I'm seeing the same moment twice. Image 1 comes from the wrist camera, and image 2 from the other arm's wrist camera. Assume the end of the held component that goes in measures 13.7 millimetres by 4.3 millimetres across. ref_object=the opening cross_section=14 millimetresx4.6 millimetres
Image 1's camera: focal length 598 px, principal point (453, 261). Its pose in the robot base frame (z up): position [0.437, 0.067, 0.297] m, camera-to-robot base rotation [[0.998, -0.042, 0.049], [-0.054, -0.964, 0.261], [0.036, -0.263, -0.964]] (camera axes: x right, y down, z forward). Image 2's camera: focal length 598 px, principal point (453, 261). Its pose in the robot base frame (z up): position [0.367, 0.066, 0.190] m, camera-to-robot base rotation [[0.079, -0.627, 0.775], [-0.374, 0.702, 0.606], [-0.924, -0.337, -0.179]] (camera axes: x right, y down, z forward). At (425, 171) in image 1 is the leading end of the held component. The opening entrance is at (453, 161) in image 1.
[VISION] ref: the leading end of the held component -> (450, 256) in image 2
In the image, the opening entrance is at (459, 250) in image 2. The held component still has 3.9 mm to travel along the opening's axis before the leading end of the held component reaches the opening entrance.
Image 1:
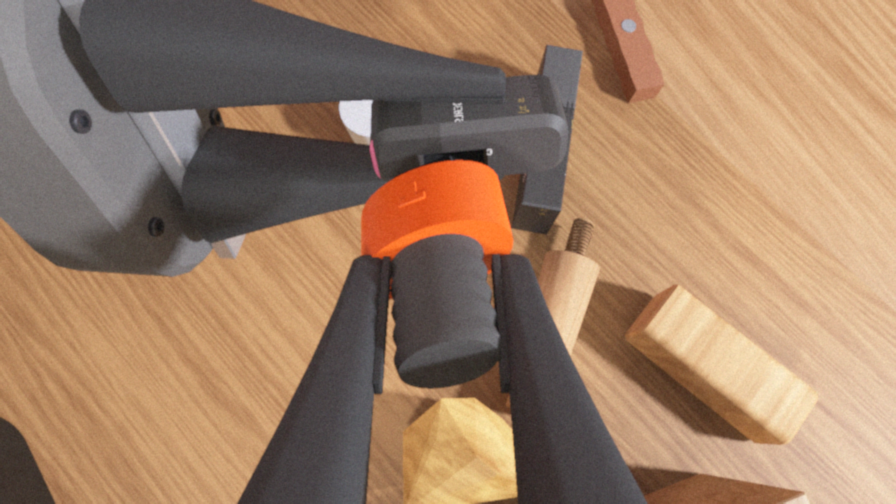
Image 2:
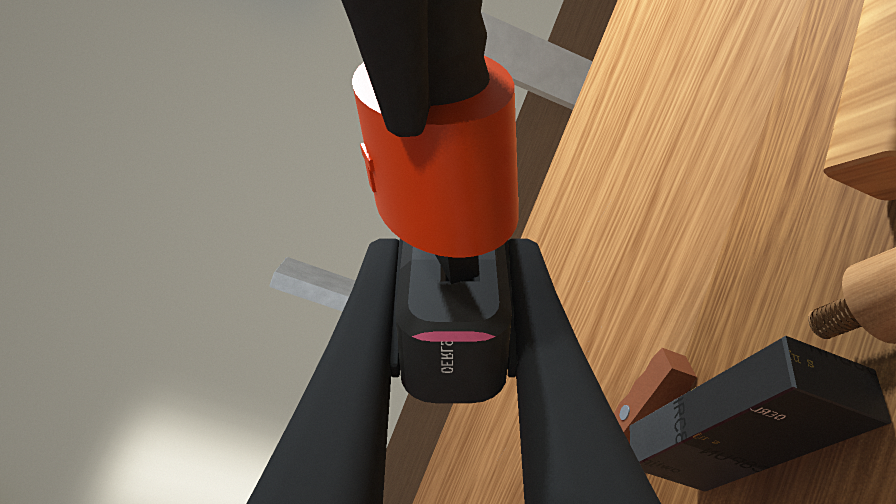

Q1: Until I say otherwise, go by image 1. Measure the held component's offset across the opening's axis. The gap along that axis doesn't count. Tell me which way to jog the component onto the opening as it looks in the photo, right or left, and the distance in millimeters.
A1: Right, 7 millimeters

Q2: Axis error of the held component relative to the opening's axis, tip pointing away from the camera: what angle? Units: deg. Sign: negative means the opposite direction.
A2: +5

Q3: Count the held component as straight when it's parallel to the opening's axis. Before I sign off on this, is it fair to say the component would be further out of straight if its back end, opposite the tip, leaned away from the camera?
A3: No

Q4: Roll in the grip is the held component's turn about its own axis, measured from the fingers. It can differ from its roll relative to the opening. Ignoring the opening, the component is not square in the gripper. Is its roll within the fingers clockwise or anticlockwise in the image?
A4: Anticlockwise

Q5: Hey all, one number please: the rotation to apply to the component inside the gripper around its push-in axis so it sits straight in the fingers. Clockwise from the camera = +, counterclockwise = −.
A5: 24°

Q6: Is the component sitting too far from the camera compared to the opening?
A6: No

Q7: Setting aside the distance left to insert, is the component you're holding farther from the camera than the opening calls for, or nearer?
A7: Nearer

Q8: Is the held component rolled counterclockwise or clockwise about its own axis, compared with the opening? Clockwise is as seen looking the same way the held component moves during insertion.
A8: Counterclockwise
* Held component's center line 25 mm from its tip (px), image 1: (435, 253)
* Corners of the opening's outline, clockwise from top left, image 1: (422, 157), (484, 151), (484, 166), (424, 171)
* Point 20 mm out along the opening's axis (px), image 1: (459, 228)
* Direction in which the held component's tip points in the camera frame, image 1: [-0.11, -0.73, 0.67]
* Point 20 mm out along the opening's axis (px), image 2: (460, 140)
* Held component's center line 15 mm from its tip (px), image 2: (440, 167)
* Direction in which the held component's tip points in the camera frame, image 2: [0.09, 0.80, 0.59]
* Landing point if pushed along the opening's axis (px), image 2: (450, 276)
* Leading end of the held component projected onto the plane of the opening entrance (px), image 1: (424, 159)

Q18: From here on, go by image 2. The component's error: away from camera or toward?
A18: Toward the camera.
